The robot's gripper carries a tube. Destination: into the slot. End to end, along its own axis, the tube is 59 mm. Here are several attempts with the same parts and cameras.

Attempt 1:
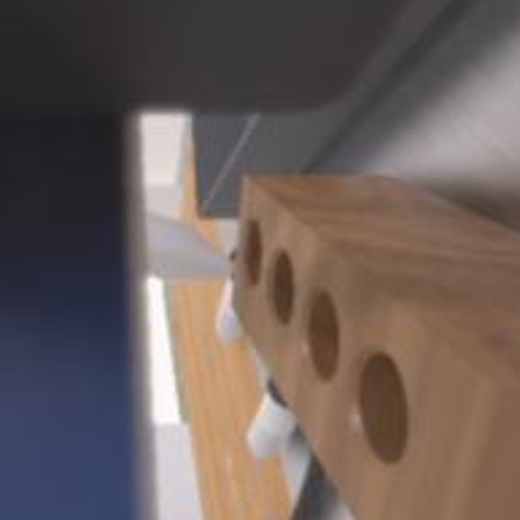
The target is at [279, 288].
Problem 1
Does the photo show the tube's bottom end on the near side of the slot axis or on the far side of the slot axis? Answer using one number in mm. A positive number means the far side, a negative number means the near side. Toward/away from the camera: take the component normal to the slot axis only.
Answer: -4
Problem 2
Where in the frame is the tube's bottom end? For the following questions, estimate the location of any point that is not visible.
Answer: [231, 271]

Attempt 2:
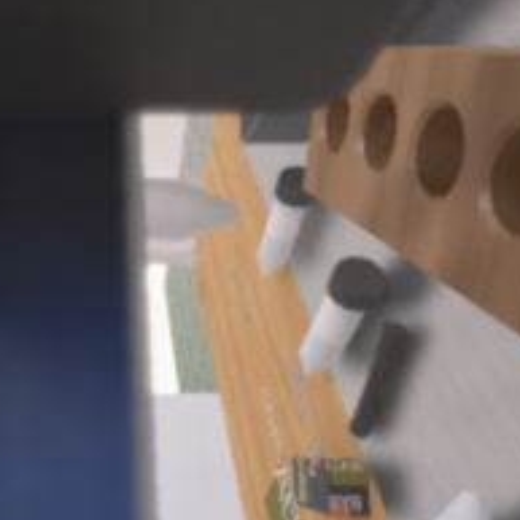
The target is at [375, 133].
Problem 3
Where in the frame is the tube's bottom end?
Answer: [239, 214]

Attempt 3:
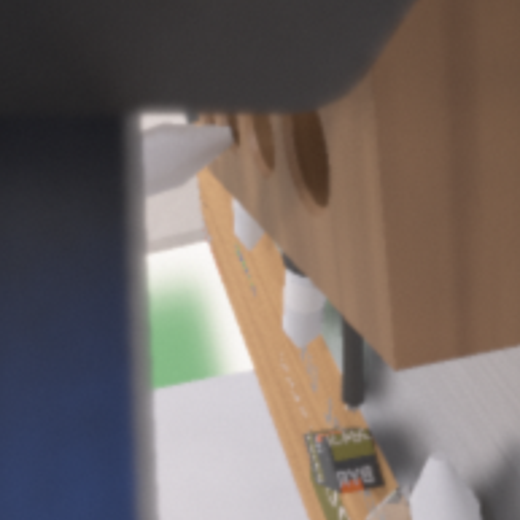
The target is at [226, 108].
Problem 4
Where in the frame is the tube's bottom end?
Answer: [231, 134]

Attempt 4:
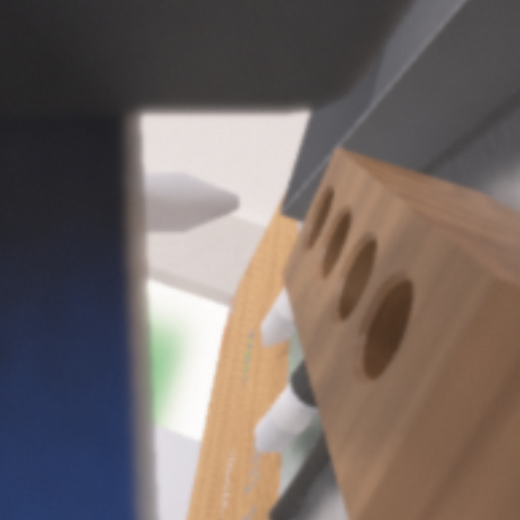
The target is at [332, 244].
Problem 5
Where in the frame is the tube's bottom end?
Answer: [237, 202]

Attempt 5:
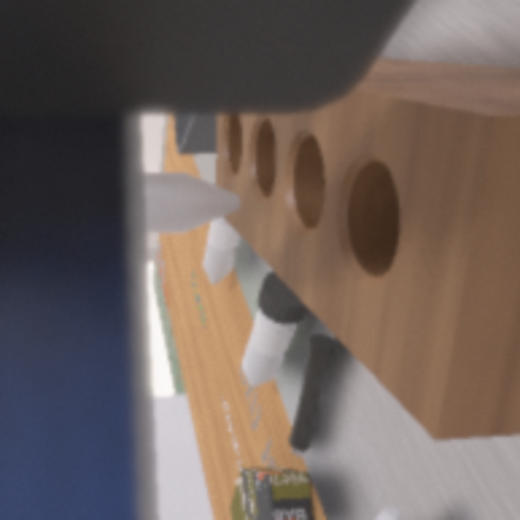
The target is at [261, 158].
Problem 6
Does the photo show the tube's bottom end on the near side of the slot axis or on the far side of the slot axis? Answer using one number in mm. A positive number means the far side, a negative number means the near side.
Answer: 5
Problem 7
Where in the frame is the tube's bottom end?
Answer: [237, 202]

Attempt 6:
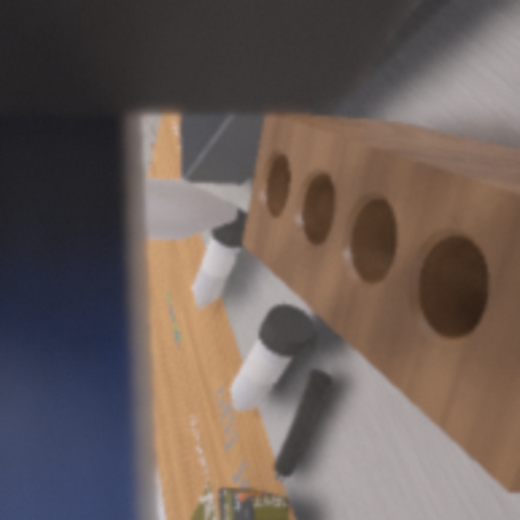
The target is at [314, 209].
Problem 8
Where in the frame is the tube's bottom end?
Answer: [234, 213]

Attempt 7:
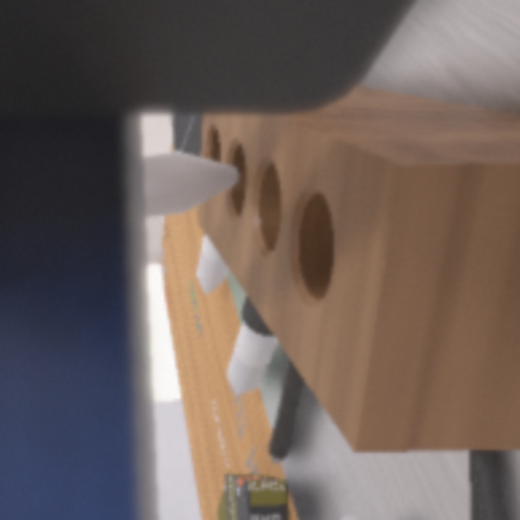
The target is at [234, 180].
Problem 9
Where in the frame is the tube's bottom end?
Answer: [236, 174]

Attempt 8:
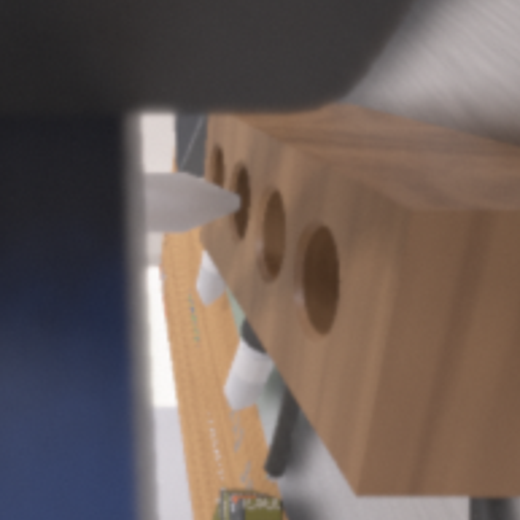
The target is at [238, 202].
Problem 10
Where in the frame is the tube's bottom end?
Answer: [237, 202]
